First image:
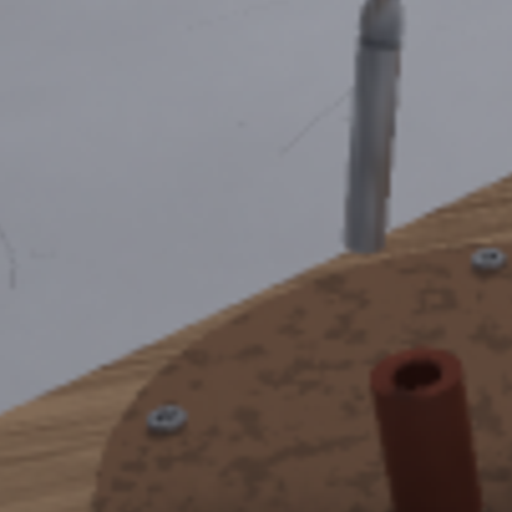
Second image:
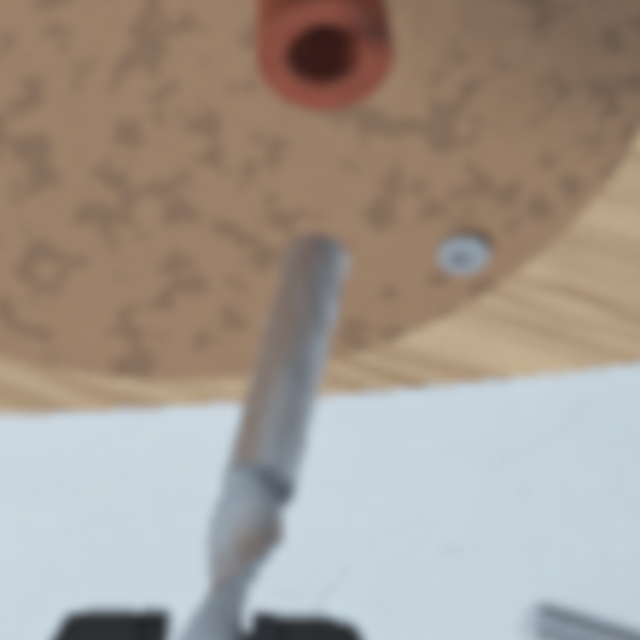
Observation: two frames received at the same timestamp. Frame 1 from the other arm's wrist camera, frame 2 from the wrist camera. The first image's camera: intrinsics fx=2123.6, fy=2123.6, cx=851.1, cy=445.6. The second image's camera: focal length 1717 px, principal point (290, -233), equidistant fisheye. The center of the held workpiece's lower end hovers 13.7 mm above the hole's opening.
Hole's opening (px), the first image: (415, 373)
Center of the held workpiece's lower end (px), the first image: (363, 246)
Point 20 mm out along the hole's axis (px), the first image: (393, 235)
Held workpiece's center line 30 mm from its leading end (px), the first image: (380, 24)
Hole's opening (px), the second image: (325, 56)
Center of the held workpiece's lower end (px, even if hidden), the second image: (317, 254)
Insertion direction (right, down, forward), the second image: [-0.03, -0.45, 0.89]
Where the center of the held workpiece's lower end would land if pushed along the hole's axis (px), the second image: (310, 150)
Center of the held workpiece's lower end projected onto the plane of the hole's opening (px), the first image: (379, 338)

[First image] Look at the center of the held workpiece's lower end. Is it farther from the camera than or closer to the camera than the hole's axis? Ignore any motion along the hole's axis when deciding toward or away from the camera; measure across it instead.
Farther

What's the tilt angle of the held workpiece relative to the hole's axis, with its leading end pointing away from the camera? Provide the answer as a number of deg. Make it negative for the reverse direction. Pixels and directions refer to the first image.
0

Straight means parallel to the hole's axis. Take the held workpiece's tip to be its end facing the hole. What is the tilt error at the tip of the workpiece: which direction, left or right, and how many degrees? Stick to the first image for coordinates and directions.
Left, 12°

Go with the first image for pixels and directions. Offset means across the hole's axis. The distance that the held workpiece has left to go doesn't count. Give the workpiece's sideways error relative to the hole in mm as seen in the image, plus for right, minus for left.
-3.7 mm

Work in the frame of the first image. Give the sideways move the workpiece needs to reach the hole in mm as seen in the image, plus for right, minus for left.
+3.7 mm

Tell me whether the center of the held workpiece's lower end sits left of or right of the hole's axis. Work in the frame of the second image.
Left

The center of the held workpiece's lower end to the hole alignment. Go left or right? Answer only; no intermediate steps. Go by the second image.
Right

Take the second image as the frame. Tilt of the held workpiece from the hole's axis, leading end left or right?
Right

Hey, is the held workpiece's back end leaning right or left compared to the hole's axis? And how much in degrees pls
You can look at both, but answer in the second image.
Left, 11°
